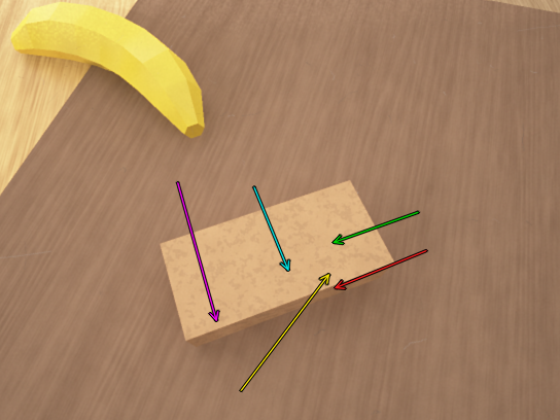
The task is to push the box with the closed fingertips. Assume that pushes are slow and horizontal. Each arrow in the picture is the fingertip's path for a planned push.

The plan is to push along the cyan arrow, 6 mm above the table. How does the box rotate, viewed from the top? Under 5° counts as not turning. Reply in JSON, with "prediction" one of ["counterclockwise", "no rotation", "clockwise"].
{"prediction": "clockwise"}
